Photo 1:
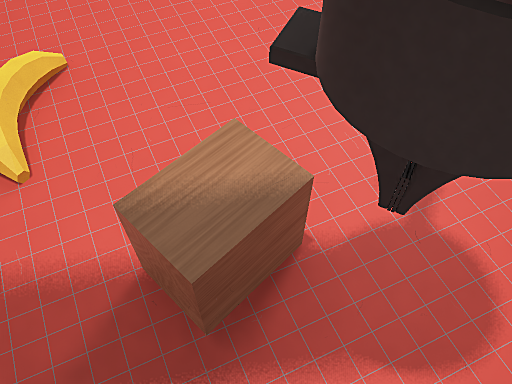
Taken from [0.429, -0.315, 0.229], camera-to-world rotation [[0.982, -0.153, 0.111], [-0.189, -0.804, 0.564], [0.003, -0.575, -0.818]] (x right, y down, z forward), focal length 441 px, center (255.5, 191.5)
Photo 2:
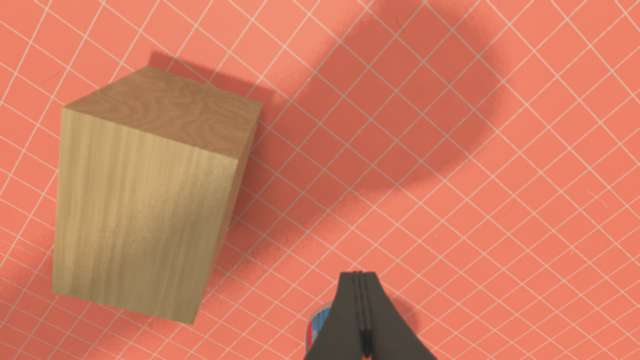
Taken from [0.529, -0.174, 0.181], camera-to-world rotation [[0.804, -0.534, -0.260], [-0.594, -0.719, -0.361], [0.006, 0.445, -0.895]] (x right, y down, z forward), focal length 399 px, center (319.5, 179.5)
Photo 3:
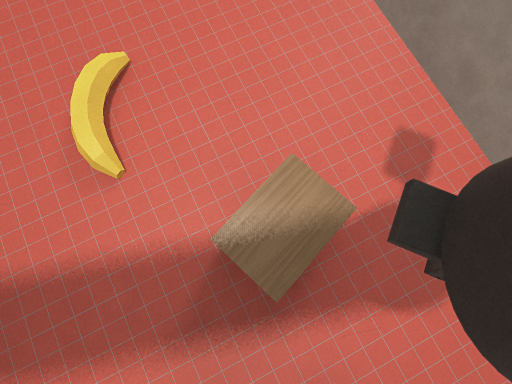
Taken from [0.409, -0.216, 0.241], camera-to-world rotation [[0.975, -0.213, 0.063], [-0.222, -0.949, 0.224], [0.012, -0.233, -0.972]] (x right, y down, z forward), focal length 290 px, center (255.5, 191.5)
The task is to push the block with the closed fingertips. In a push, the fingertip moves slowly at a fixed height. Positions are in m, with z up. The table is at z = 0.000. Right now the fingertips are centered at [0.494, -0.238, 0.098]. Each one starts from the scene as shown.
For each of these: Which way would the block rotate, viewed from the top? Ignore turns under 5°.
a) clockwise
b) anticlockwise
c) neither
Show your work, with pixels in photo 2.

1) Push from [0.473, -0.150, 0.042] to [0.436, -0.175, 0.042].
Center of mass: [168, 187]
Path: [136, 29] to [121, 148]
Looking along the push, its line passes 0.018 m right of the center of mass.
Pushing on the right turns it counterclockwise.
Answer: b

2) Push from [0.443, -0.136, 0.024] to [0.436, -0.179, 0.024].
Center of mass: [168, 187]
Path: [73, 41] to [147, 140]
The line of the push goes through the center of mass.
The fingertip meets that side 44° from head-on, so it slides along it, and the force ends up left of the center of mass.
That turns it clockwise.
Answer: a
